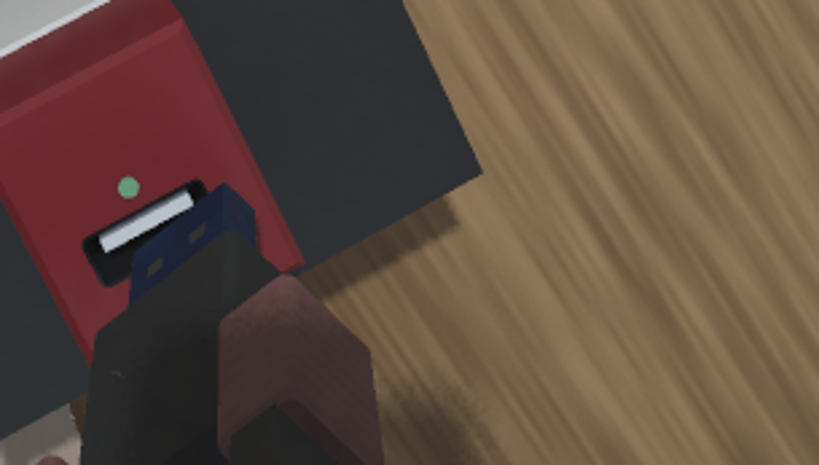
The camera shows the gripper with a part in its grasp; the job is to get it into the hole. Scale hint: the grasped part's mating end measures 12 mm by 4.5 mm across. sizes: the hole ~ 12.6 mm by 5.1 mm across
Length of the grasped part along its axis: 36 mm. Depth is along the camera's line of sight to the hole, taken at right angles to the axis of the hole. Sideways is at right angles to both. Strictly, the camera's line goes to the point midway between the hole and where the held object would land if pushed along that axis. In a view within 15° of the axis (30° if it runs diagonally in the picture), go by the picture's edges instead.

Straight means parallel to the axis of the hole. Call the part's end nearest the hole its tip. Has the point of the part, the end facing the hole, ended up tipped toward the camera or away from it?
Toward the camera
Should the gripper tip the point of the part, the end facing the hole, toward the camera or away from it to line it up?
Away from it
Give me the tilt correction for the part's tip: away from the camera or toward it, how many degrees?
Away from the camera, 7°
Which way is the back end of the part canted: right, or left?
It's canted left.
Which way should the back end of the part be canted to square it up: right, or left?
It should be canted right.
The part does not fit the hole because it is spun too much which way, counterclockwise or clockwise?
counterclockwise
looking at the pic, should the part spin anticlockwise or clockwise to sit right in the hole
clockwise
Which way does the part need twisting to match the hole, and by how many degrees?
Clockwise, 18°
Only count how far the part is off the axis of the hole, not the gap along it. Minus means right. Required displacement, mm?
4 mm
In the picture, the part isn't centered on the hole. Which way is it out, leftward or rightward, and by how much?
Rightward, 4 mm
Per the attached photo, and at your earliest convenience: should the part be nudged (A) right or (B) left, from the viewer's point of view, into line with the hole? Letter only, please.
B
